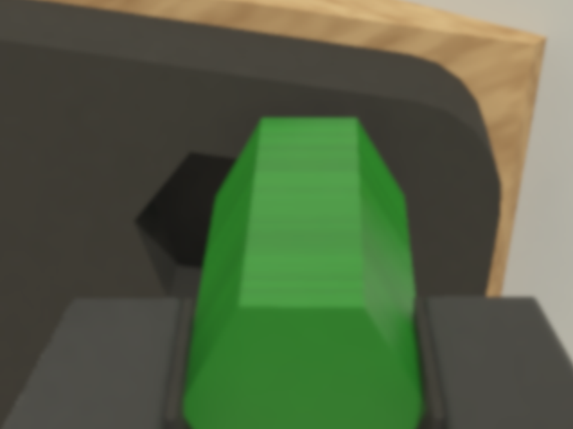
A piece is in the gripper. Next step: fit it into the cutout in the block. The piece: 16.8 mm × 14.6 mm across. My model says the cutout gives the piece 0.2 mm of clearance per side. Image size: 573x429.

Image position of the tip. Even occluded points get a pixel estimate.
(310, 196)
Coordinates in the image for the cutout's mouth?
(225, 234)
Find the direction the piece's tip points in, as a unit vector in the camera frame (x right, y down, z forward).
[0.04, -0.18, 0.98]
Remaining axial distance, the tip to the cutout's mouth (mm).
4 mm
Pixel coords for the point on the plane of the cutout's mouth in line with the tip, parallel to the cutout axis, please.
(310, 179)
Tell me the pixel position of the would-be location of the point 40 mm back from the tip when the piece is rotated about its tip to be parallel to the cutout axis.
(303, 404)
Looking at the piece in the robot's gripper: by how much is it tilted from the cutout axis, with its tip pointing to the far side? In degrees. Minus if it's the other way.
0
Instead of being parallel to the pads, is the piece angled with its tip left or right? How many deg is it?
Right, 1 deg
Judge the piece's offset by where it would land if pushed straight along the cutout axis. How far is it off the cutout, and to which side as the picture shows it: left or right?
7 mm to the right
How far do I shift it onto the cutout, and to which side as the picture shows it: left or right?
7 mm to the left
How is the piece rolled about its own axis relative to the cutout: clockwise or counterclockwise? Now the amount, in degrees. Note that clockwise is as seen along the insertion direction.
Counterclockwise, 9 deg
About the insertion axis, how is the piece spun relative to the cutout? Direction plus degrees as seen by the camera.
CCW 9°
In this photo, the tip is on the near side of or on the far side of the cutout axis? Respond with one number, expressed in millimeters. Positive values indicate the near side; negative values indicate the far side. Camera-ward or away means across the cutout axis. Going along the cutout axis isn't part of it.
6
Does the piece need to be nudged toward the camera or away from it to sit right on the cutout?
Away from it
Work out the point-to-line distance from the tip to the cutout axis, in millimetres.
10 mm
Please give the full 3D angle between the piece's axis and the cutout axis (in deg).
0 deg
